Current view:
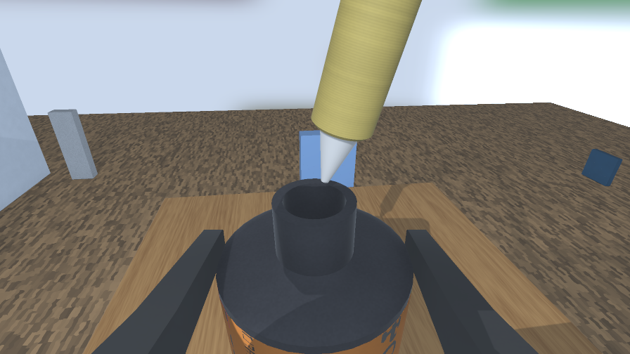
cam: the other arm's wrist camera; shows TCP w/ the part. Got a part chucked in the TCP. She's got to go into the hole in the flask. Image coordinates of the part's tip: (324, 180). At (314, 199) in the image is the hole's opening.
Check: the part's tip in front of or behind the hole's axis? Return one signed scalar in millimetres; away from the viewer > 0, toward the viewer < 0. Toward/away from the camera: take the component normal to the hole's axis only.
3
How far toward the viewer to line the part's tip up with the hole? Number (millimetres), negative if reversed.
3
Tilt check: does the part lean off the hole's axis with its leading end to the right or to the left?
left
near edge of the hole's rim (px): (313, 219)
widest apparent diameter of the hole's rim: 64 px
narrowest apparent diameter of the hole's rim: 36 px
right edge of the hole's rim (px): (346, 199)
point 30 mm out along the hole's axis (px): (313, 96)
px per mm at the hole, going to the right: 3.5
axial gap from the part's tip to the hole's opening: 5 mm
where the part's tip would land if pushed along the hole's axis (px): (324, 194)
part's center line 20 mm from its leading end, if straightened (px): (325, 114)
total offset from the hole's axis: 4 mm
